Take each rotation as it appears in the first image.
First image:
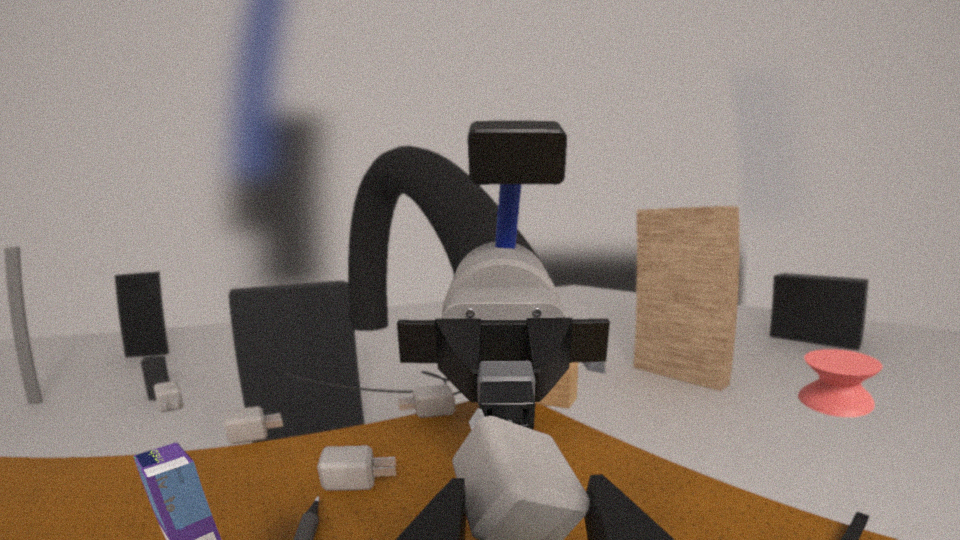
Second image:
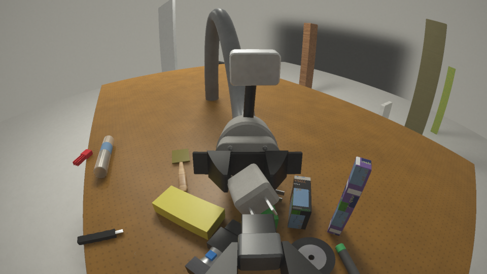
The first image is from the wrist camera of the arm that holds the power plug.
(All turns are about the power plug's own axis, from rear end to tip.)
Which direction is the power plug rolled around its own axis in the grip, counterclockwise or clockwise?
Clockwise
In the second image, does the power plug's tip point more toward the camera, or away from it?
Toward
